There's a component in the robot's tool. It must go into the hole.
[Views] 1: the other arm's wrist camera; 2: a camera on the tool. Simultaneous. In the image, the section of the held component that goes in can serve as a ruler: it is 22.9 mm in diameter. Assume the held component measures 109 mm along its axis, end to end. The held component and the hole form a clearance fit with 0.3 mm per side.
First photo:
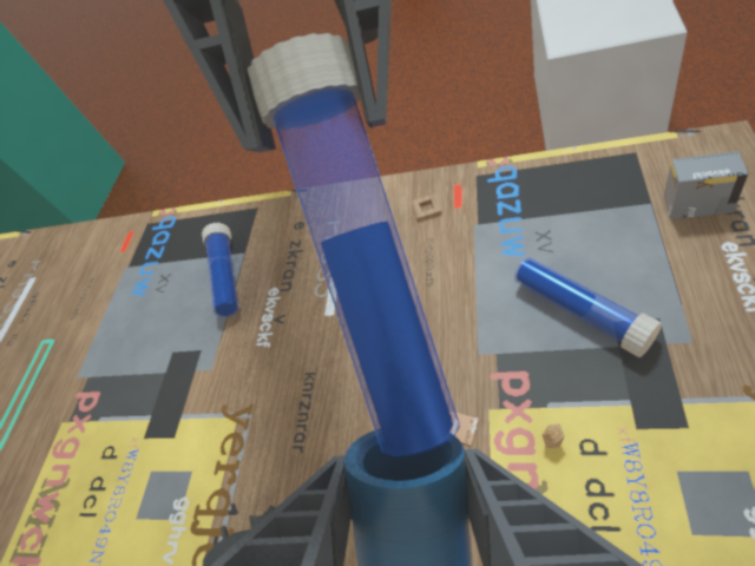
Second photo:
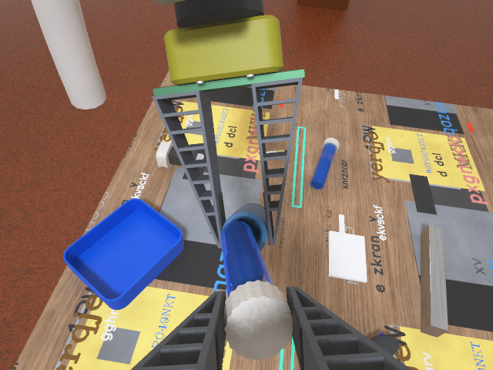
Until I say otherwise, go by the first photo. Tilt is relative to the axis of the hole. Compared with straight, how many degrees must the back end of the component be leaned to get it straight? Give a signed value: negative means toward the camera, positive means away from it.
-10°
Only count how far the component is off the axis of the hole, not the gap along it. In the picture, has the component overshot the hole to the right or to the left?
It has overshot to the right.
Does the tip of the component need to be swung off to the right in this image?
No.
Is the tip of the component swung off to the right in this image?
Yes.
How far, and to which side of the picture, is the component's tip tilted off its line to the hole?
12° to the right
